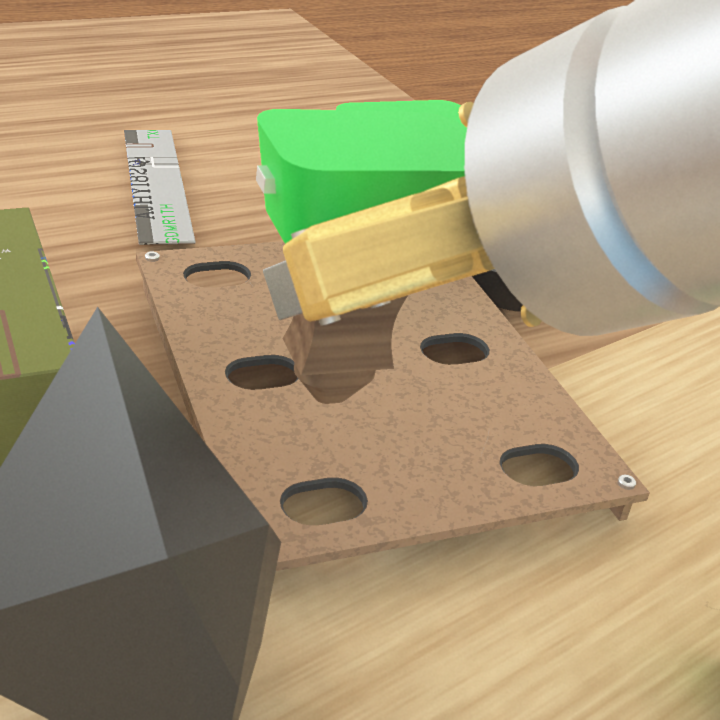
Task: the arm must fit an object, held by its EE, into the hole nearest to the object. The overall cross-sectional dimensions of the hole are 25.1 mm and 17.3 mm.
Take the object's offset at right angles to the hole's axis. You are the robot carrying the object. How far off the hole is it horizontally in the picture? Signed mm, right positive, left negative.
-1.9 mm
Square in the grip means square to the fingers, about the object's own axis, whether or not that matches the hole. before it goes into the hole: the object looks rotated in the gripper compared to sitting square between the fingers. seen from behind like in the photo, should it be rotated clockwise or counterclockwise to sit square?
counterclockwise
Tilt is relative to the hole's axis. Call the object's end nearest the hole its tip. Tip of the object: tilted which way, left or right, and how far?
3° to the left
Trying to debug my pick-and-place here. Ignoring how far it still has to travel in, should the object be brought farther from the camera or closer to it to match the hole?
Closer
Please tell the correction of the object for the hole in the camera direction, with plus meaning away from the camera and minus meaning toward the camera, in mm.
-0.8 mm
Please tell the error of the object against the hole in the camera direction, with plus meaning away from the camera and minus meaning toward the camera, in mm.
+0.8 mm
